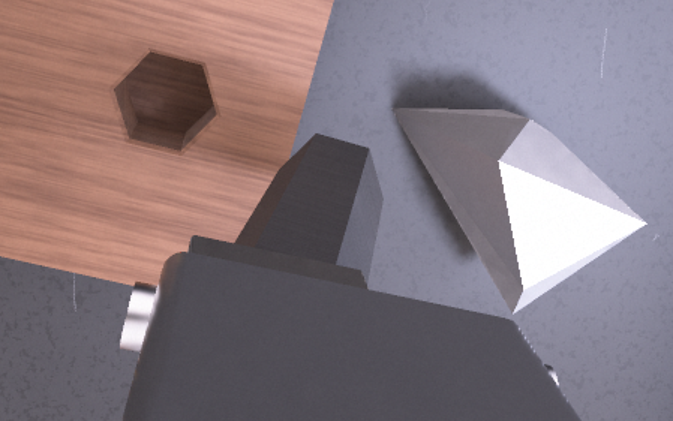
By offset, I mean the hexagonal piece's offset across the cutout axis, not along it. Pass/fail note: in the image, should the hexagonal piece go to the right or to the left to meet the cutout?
To the left

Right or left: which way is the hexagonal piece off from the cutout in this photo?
It's off to the right.

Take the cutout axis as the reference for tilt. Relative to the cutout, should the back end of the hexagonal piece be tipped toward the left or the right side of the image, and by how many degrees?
Toward the right side, 13 degrees

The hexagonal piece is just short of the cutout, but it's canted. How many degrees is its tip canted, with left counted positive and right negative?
-13°

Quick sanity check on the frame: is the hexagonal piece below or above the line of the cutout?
Below

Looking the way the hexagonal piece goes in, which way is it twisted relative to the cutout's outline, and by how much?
Counterclockwise, 2°

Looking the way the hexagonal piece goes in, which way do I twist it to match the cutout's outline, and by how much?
Clockwise, 2°
